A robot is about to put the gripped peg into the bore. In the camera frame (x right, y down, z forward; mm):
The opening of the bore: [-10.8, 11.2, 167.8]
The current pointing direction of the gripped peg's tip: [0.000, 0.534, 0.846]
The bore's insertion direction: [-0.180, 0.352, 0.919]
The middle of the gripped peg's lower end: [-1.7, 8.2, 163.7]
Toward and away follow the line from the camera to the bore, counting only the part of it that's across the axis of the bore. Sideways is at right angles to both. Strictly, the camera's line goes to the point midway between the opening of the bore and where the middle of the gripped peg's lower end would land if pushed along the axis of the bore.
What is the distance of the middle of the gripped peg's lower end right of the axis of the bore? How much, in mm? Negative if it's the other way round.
6.8
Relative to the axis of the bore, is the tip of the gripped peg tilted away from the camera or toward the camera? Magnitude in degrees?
toward, 6°
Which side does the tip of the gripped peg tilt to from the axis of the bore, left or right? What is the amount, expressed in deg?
right, 14°
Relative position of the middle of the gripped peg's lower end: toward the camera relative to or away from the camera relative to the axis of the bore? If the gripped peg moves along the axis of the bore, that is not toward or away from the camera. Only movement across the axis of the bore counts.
away
